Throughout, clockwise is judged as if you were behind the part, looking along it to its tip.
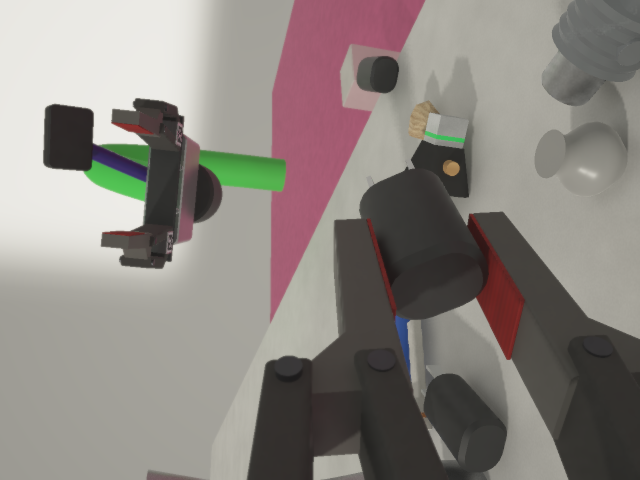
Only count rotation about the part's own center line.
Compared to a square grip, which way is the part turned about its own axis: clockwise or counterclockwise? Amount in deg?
counterclockwise, 24°
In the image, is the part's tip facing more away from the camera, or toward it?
away
